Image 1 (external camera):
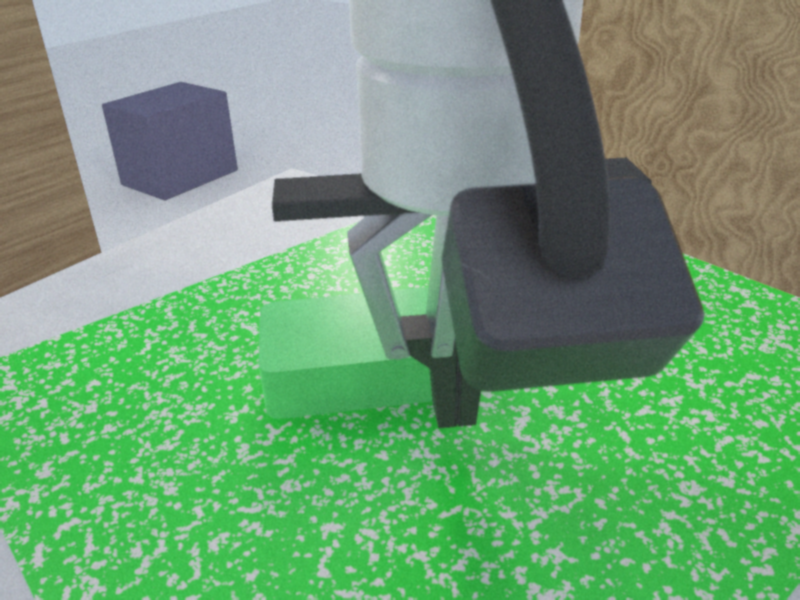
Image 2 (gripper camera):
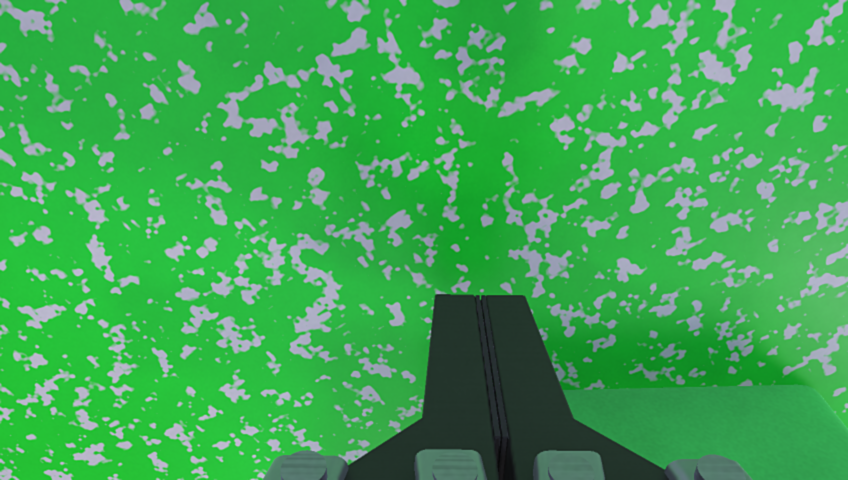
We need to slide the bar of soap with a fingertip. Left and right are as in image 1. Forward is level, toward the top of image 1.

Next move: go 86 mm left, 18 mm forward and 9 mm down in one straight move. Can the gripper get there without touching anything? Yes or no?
No
